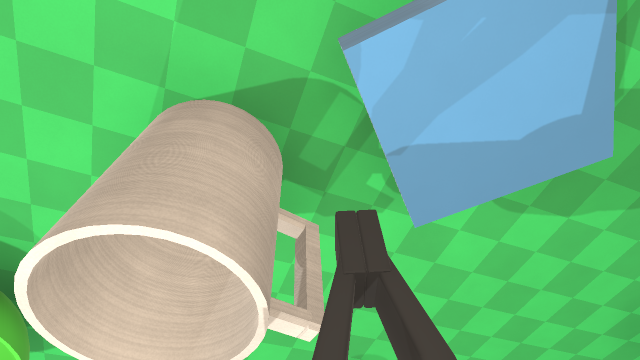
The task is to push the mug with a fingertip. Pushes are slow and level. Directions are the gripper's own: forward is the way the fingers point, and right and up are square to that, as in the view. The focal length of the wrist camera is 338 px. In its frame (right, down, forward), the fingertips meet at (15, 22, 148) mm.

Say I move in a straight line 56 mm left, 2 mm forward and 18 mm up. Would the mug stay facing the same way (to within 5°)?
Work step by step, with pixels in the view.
The push goes from (354, 229) to (218, 202).
In the view, it goes mostly left.
The center of mass is at (206, 216). Projected to the push's height, it's at (196, 243).
The push's line passes above the center of mass.
Pushing left, above the center of mass, turns it counterclockwise.
Answer: No

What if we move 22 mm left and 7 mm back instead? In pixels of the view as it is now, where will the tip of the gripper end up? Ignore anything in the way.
(305, 244)

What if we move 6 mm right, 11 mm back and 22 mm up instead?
(376, 211)

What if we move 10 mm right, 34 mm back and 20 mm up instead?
(402, 264)

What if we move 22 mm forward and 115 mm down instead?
(343, 318)
